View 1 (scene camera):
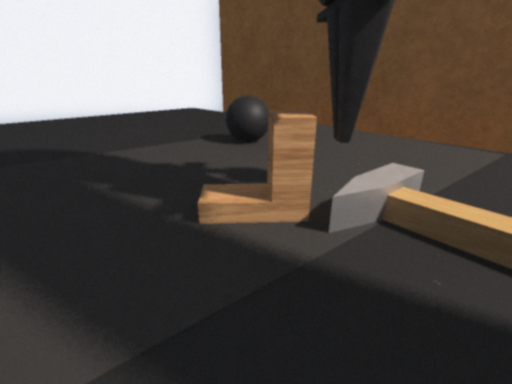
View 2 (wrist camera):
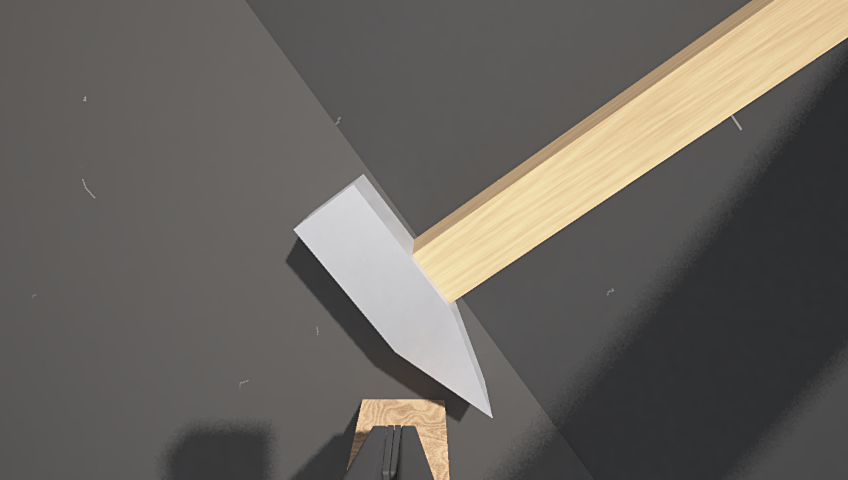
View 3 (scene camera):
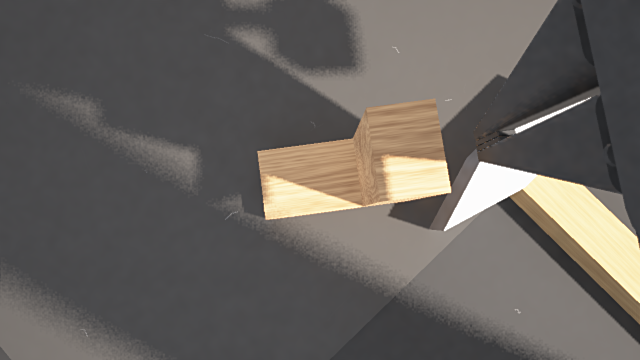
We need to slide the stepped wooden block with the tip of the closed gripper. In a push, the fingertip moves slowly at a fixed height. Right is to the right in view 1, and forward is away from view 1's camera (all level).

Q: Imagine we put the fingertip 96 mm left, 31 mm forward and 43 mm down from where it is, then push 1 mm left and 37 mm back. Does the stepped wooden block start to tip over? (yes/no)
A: no
